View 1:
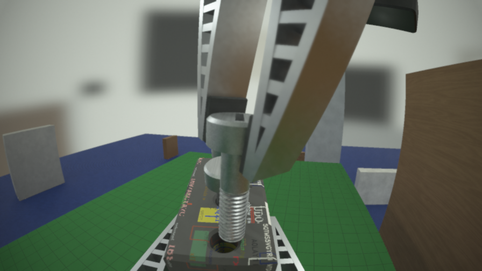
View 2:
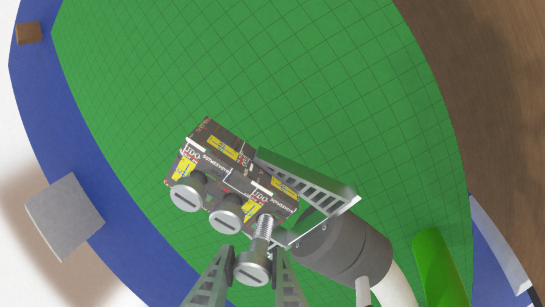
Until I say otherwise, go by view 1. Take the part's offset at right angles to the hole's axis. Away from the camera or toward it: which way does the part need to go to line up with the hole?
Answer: toward
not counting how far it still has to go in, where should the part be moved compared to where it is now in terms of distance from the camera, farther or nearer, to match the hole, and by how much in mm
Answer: nearer, 2 mm
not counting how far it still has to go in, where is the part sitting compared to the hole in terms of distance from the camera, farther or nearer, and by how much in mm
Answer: farther, 2 mm
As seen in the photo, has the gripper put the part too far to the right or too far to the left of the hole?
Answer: It has put it too far to the right.
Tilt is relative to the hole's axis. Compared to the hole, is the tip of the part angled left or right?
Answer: Left.
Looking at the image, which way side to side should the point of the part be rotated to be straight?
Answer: Right
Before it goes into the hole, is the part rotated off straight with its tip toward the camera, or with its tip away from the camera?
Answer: It's rotated with its tip toward the camera.
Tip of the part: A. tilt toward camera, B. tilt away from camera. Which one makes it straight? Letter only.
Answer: B
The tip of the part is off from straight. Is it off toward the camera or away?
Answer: toward
